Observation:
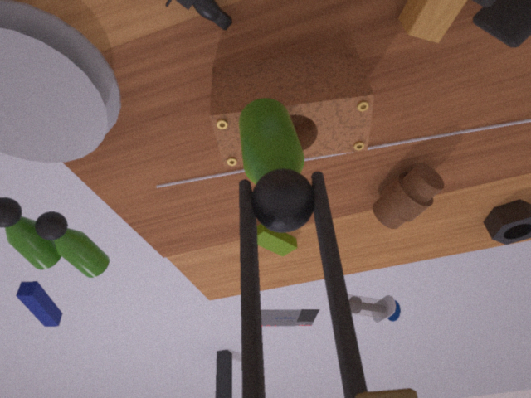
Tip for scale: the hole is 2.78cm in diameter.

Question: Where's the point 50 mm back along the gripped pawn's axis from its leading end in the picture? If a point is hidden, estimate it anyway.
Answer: (277, 175)
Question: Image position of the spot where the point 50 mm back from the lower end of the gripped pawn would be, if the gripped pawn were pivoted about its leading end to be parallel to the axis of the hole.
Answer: (270, 197)
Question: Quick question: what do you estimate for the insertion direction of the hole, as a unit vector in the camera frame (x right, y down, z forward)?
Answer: [-0.05, -0.77, 0.64]
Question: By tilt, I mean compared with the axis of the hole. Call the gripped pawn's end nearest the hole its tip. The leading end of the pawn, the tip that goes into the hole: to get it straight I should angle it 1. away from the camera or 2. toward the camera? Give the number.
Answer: 2
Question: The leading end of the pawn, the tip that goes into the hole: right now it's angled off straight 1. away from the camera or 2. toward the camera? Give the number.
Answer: 1
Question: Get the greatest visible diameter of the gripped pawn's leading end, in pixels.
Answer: 50 px
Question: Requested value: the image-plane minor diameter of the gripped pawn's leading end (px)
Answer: 45 px
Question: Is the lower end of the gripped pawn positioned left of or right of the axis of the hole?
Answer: Left
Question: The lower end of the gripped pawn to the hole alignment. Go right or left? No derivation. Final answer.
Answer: Right
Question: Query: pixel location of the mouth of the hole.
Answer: (292, 135)
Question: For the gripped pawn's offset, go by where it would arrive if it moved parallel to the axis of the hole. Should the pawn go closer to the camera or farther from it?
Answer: Farther
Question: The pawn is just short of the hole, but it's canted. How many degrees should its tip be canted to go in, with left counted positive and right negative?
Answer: -5°
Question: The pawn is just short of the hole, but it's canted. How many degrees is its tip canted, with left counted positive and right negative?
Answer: +5°
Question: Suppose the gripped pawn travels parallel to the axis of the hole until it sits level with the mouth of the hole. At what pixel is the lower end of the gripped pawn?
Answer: (263, 115)
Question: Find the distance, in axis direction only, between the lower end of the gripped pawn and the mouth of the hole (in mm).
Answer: 5.4 mm
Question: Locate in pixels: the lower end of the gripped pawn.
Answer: (264, 122)
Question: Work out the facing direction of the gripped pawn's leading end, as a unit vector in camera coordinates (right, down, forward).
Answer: [-0.11, -0.59, 0.80]
